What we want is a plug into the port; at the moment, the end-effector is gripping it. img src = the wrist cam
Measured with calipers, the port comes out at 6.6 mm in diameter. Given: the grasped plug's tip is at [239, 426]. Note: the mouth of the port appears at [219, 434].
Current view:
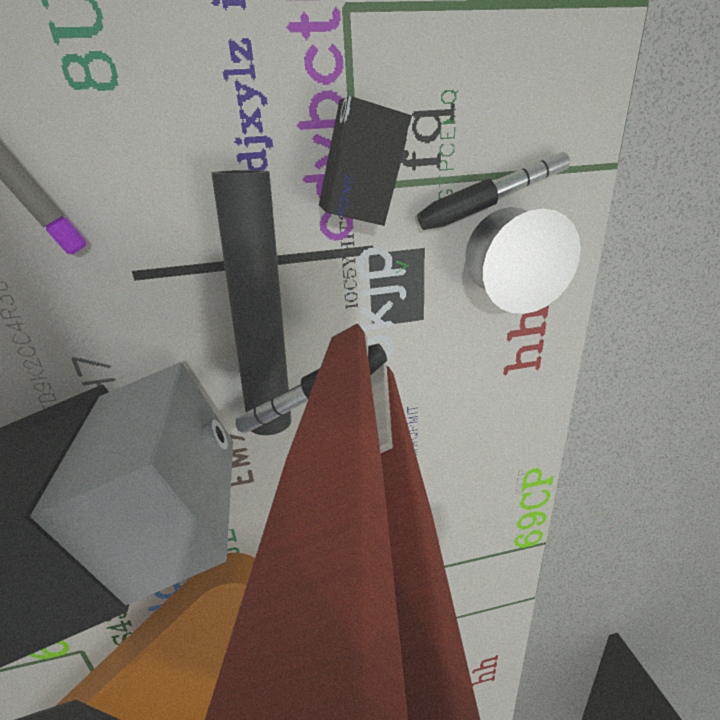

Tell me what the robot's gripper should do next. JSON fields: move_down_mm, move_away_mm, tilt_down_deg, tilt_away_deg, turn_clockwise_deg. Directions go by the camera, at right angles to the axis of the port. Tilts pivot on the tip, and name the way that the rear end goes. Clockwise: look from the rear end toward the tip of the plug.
{"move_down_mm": -0.1, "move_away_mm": 0.0, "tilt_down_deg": 4, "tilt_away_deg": 19, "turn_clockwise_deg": 0}
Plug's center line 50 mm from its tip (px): [360, 363]
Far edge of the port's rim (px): [222, 433]
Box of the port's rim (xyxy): [215, 425, 224, 443]
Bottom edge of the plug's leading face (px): [242, 431]
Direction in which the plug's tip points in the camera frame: [-0.85, 0.44, 0.29]
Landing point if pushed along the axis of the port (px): [219, 434]
